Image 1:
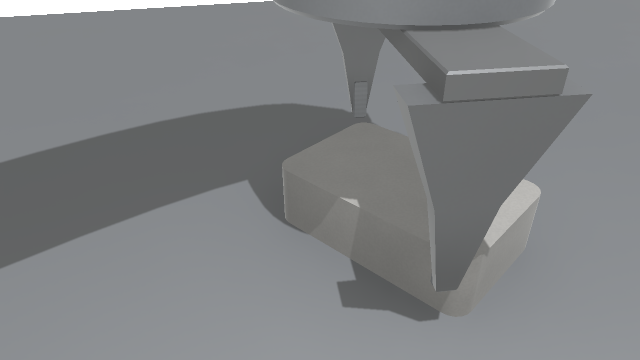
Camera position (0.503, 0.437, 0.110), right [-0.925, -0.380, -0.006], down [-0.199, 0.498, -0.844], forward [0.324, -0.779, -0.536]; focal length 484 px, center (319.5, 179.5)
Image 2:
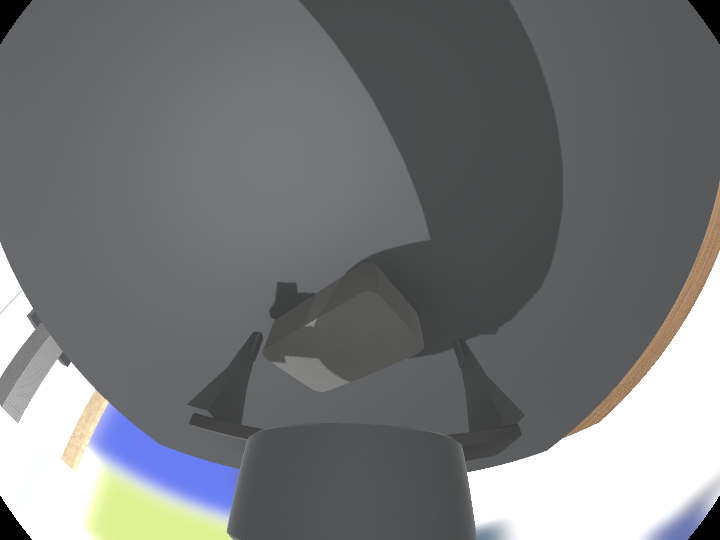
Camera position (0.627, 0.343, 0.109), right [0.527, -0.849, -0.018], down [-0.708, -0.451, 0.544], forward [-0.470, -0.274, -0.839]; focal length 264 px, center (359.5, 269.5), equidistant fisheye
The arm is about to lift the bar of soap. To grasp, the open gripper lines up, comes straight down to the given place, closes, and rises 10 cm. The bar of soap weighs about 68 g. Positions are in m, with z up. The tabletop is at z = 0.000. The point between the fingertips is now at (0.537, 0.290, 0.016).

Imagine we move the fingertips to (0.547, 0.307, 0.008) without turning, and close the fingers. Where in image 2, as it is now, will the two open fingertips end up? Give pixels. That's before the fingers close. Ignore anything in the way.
(244, 301) and (441, 308)

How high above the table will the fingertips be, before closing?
0.008 m

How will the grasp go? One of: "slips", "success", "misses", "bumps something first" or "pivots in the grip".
slips

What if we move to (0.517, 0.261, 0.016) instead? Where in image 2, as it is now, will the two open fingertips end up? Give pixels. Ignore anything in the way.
(296, 371) and (462, 372)

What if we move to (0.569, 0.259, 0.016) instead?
(338, 324) and (525, 322)

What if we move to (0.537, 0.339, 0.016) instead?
(184, 294) and (380, 305)

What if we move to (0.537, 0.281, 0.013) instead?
(277, 338) and (462, 342)
